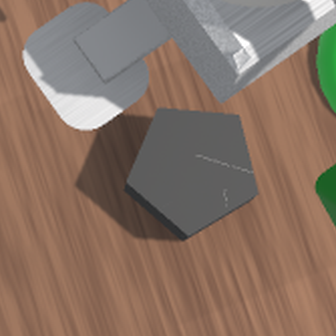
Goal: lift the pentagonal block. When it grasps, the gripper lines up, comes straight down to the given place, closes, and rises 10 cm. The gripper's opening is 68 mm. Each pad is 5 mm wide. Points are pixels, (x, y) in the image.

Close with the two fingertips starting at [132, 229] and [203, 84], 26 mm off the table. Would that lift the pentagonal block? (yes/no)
yes
